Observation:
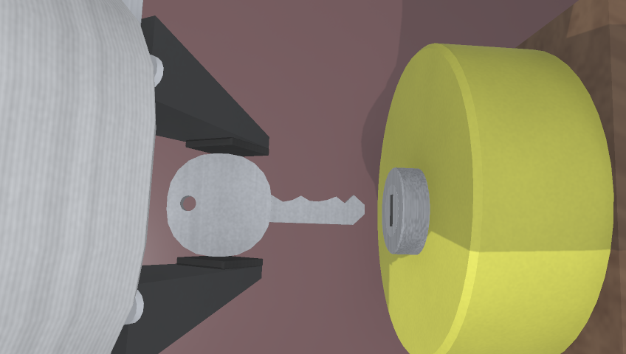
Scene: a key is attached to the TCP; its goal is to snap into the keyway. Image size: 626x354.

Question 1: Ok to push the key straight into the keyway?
Yes. It's lined up and straight, so guide it straight in.
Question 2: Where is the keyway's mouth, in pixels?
(391, 210)
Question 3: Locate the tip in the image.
(363, 209)
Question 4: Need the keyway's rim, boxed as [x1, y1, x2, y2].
[389, 194, 393, 226]
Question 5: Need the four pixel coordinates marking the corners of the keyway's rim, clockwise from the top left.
(390, 195), (393, 194), (392, 226), (389, 226)
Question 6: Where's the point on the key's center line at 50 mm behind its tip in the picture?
(173, 203)
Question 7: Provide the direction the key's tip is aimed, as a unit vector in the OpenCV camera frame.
[1.00, 0.04, 0.07]
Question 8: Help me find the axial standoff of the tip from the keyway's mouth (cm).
0.8 cm
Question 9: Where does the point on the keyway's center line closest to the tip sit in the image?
(363, 209)
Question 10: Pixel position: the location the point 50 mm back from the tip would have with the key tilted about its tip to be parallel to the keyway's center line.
(173, 202)
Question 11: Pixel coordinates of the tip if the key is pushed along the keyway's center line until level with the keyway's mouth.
(391, 210)
